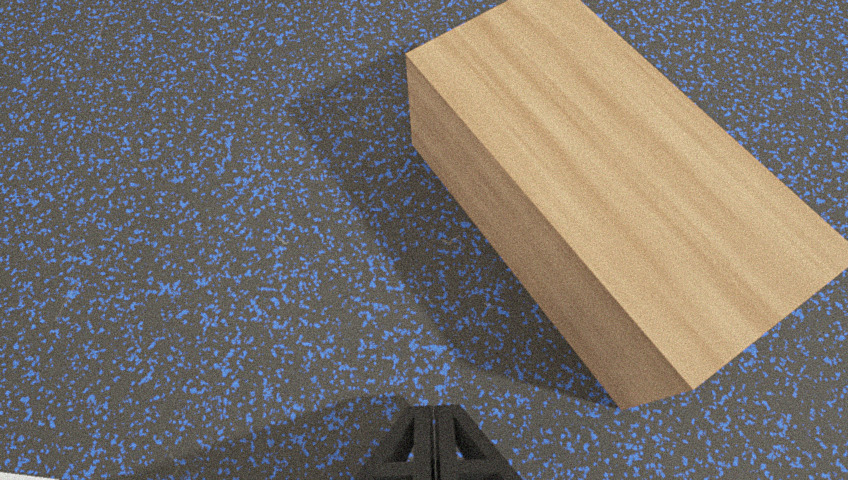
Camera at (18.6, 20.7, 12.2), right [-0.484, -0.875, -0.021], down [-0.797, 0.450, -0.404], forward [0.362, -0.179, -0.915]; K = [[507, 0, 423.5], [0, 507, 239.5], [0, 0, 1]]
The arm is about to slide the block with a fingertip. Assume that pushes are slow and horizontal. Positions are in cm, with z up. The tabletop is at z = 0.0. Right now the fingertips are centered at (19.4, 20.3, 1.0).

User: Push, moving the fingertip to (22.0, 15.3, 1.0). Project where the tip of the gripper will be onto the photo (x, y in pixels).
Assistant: (560, 213)

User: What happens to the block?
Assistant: It slides along with almost no turn.

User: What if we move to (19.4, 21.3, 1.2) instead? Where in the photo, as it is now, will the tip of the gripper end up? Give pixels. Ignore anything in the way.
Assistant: (388, 442)
